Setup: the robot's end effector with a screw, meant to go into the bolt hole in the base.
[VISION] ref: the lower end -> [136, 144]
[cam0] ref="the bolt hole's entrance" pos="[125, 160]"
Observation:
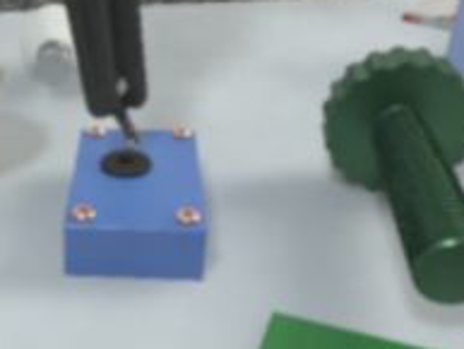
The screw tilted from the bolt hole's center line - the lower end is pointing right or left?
Right
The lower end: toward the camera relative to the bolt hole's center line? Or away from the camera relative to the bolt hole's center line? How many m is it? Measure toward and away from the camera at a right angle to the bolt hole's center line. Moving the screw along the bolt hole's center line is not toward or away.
Away, 0.0090 m
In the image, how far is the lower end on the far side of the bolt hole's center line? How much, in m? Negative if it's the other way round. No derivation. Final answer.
0.0090
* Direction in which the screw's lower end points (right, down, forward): [0.48, 0.75, 0.46]
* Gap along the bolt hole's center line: 0.0015 m
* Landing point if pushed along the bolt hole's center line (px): [136, 148]
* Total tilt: 27 degrees
